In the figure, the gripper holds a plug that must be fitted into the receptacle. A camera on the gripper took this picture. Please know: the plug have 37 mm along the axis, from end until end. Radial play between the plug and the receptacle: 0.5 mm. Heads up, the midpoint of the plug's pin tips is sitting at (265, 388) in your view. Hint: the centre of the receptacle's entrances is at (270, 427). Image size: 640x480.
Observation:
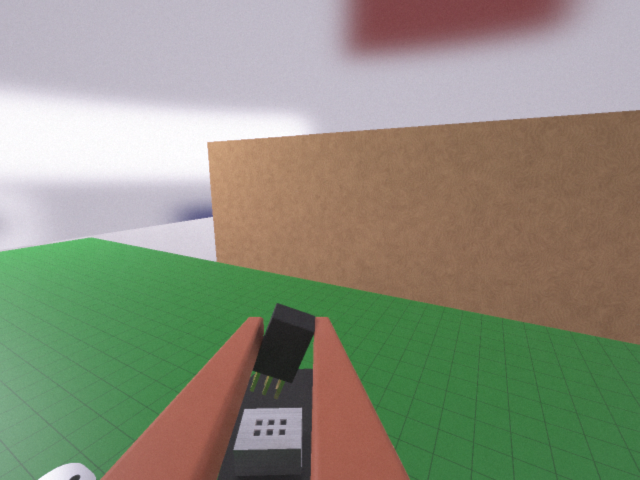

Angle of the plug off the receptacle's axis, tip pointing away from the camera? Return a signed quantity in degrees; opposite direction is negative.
9
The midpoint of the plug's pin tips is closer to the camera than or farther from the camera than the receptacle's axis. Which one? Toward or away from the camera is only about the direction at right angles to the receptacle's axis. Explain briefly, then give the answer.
Tip at (265, 388), receptacle at (270, 427)
Gap along the axis ≈ 15.7 mm
Pushed straight in, it lands at (266, 420)
Its miss has a component of 7.0 px farther from the camera
Scale that way ≈ 1.9 px/mm
Offset = 7.0 / 1.9 = 3.7 mm
Answer: farther
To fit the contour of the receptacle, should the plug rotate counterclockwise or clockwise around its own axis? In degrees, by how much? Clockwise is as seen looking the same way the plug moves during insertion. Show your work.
Across its tip, its midline runs from (251, 384) to (278, 393)
Matched to the receptacle, that would run from (251, 384) to (278, 392)
So it's rolled about 2° clockwise
Answer: 2 deg counterclockwise
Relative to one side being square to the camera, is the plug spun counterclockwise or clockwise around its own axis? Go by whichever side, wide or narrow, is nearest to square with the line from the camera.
counterclockwise
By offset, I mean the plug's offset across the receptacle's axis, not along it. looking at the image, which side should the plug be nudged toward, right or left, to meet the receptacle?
right
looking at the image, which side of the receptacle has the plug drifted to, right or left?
left
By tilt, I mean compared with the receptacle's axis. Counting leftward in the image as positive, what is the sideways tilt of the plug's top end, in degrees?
-20°
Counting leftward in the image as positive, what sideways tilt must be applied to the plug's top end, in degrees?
20°
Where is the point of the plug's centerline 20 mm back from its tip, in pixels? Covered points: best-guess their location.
(280, 350)
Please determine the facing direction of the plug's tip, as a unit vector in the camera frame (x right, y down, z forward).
[-0.36, 0.88, 0.30]
